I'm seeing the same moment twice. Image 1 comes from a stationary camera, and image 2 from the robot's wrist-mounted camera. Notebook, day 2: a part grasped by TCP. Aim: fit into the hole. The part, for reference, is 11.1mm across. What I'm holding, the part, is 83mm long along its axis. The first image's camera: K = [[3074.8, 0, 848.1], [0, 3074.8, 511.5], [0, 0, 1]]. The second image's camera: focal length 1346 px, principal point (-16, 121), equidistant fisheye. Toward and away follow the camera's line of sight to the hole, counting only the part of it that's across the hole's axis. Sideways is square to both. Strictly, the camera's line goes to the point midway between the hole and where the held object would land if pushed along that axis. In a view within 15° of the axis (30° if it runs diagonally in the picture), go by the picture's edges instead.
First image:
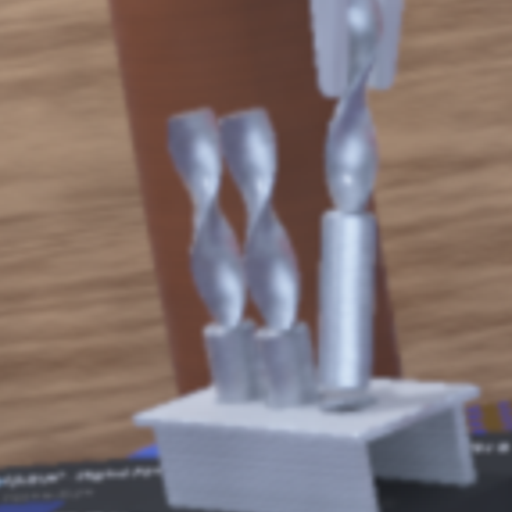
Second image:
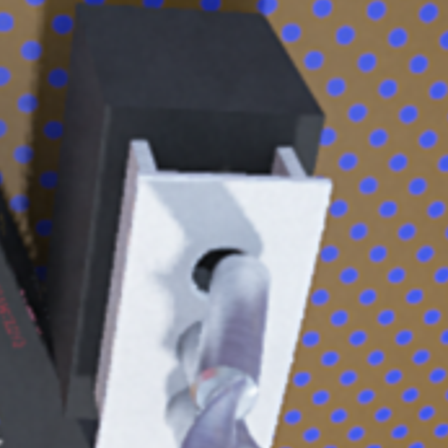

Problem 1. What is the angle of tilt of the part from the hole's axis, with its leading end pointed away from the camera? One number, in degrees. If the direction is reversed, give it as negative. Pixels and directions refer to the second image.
7
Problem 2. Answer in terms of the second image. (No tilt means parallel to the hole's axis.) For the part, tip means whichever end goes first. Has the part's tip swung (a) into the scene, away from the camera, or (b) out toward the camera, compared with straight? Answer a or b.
a
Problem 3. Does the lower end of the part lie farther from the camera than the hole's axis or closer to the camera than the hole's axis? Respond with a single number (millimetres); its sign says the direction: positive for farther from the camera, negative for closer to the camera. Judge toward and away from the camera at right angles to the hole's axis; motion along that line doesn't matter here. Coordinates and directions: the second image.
-0.8
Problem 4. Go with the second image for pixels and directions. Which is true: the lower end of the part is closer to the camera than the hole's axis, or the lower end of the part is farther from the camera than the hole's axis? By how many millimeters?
0.8 mm closer
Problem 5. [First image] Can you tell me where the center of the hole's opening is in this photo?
(348, 404)
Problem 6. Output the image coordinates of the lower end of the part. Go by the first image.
(343, 390)
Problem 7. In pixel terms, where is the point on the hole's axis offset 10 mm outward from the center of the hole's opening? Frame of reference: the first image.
(340, 359)
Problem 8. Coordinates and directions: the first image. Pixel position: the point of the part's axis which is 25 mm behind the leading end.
(347, 271)
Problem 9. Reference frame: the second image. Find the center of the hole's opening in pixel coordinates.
(222, 275)
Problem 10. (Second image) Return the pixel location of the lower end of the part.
(242, 277)
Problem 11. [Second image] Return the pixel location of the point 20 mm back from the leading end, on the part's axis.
(233, 338)
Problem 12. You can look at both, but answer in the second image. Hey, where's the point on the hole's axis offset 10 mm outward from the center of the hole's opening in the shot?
(232, 305)
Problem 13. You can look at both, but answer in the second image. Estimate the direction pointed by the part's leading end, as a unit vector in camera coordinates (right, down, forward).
[0.24, -0.43, 0.87]
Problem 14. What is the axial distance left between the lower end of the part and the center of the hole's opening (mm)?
4.0
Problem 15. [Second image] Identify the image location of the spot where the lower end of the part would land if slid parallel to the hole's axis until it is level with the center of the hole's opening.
(238, 265)
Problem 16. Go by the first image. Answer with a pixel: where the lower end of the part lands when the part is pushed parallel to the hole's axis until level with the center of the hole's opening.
(347, 409)
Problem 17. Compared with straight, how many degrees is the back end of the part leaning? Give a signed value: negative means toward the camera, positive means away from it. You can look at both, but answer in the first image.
+12°
